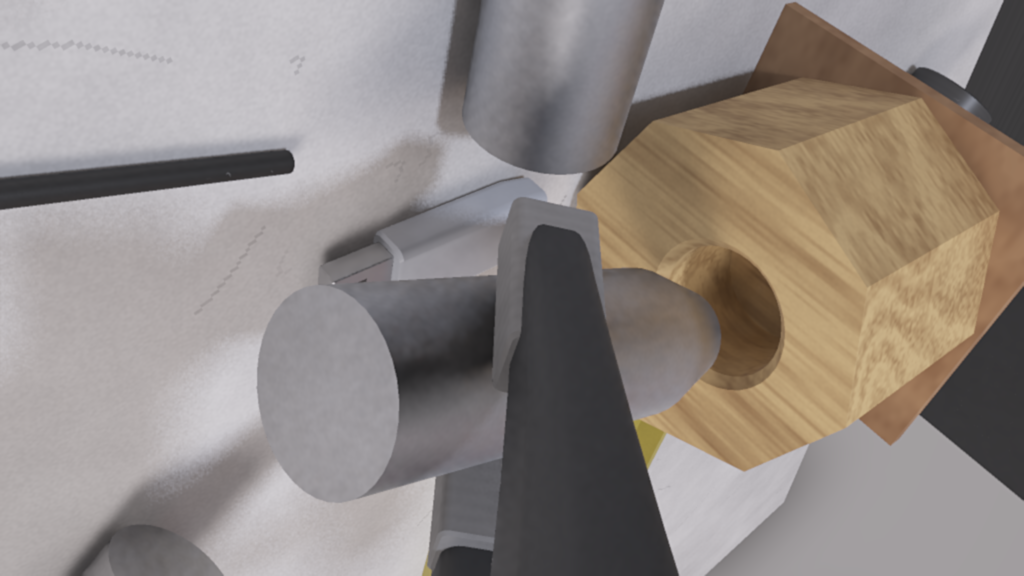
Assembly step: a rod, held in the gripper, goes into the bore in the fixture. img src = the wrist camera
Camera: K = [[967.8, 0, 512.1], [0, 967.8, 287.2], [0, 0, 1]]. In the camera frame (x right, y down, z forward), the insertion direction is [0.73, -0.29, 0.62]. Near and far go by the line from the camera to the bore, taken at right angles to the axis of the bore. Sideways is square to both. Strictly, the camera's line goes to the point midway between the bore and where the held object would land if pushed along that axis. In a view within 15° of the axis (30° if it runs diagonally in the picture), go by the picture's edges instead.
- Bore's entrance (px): (715, 315)
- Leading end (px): (678, 334)
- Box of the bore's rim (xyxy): [660, 248, 774, 379]
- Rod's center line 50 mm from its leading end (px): (499, 364)
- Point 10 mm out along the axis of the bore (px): (681, 332)
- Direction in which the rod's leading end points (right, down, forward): [0.63, -0.05, 0.77]
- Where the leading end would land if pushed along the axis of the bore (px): (713, 316)
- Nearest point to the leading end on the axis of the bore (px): (679, 333)
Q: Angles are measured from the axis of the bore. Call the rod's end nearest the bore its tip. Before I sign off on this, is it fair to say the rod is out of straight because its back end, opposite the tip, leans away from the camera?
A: No
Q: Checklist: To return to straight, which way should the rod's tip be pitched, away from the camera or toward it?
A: The tip should be pitched 15° toward the camera.
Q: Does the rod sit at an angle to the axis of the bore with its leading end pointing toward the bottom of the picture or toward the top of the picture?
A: Down
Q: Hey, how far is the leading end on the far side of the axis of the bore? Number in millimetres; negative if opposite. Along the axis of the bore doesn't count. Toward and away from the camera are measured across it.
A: 0.4
